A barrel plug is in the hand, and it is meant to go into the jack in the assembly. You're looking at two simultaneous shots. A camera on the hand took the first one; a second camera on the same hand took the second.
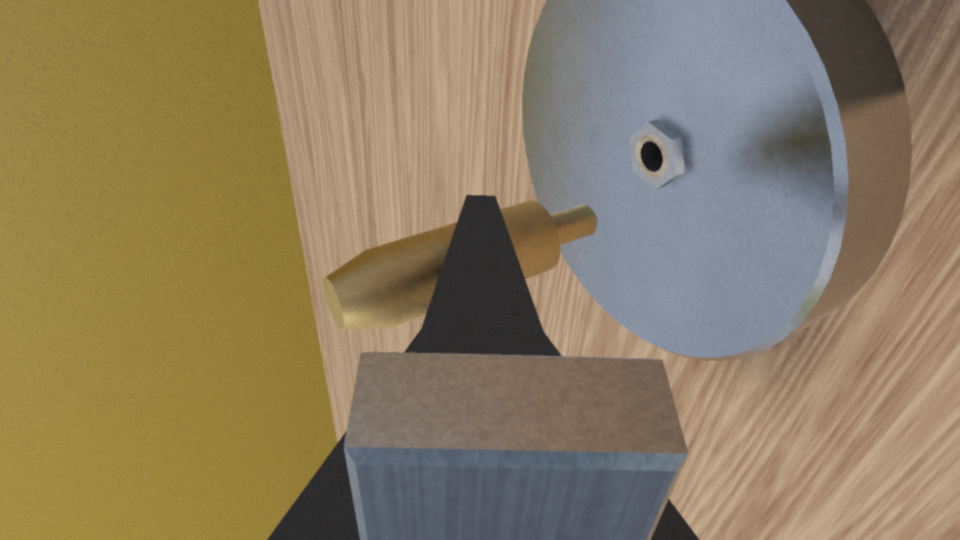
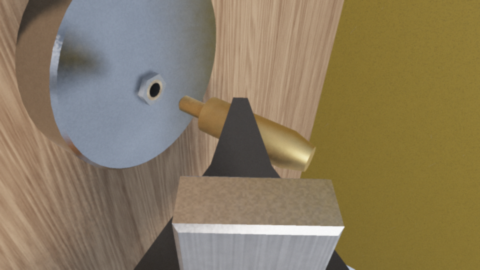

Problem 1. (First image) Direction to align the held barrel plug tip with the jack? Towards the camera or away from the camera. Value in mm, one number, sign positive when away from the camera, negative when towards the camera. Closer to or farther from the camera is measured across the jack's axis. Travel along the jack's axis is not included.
0.5
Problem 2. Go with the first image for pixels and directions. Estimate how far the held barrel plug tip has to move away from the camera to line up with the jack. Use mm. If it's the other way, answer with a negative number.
0.5
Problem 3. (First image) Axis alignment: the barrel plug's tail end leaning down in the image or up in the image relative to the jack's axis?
Up
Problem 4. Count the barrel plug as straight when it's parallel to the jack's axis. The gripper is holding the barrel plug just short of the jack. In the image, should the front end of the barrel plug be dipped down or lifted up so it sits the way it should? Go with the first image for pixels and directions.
up
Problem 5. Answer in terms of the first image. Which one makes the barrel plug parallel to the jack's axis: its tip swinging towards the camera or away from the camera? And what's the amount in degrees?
Towards, 1°
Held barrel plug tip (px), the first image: [590, 218]
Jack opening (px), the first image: [651, 156]
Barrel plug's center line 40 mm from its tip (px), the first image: [376, 289]
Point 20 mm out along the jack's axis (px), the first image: [564, 185]
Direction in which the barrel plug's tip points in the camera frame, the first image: [0.86, -0.29, 0.43]
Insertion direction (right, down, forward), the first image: [0.85, -0.32, 0.41]
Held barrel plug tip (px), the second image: [182, 102]
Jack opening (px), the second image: [154, 90]
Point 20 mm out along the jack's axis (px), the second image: [197, 108]
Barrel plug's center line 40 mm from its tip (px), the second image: [289, 150]
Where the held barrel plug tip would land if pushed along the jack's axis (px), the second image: [143, 86]
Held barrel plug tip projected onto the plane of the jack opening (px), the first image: [665, 190]
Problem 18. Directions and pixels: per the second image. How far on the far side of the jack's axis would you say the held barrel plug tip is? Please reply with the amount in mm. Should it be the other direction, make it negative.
-6.7
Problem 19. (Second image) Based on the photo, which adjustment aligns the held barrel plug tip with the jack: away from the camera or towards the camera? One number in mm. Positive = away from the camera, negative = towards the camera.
6.7
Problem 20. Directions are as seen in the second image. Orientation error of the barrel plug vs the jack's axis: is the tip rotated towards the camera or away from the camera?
Towards
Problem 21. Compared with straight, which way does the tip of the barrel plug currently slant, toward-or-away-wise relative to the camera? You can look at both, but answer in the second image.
Toward the camera
